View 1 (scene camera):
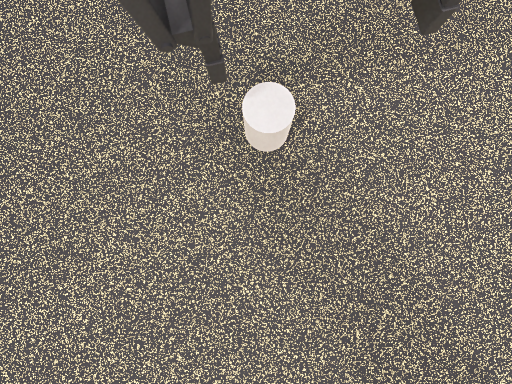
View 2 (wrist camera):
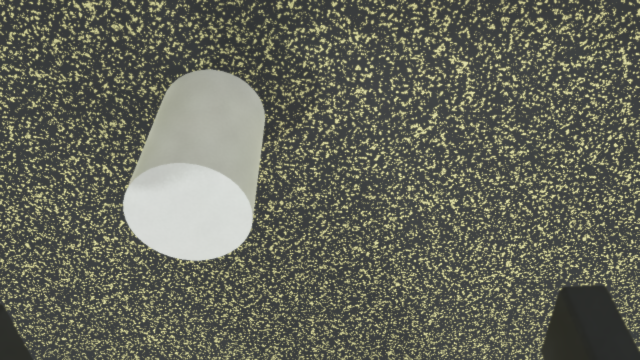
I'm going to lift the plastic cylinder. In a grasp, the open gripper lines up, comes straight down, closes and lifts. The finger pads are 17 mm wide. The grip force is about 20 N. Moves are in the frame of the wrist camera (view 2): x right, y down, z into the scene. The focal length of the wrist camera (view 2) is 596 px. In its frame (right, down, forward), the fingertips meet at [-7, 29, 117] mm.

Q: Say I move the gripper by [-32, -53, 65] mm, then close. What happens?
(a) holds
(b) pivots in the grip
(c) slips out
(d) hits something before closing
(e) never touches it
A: a
